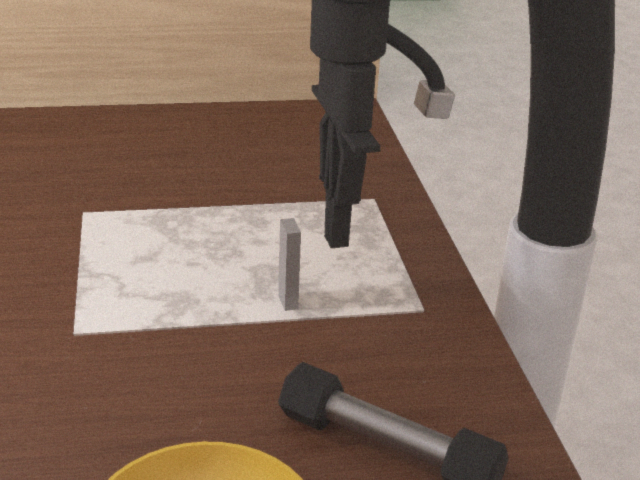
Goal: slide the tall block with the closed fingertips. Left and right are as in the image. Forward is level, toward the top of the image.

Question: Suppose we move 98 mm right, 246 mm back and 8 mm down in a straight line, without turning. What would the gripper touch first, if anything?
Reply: Nothing
